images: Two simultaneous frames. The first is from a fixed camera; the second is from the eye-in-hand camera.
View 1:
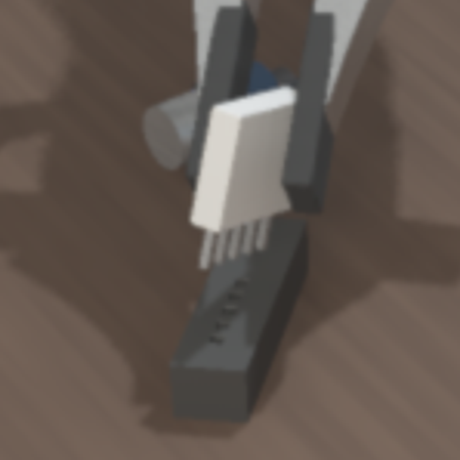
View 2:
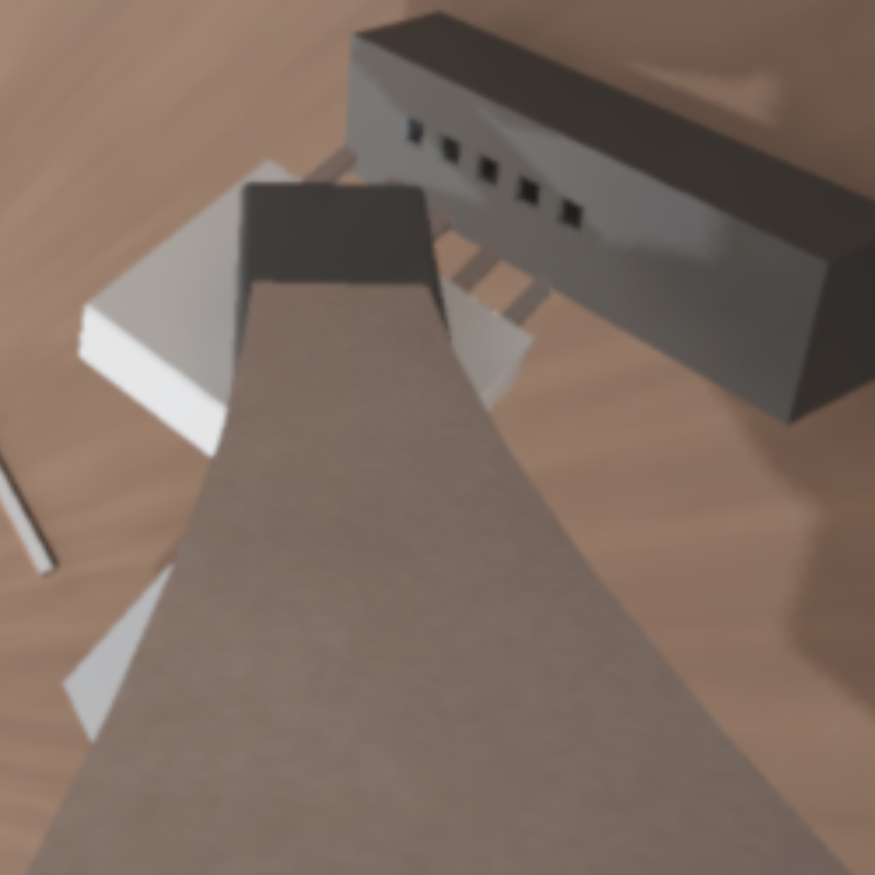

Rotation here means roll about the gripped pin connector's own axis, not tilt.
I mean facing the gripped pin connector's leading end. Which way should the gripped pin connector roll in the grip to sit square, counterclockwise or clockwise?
Clockwise
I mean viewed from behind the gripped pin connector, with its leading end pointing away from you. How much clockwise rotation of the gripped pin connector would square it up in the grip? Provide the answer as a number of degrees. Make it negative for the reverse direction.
-18
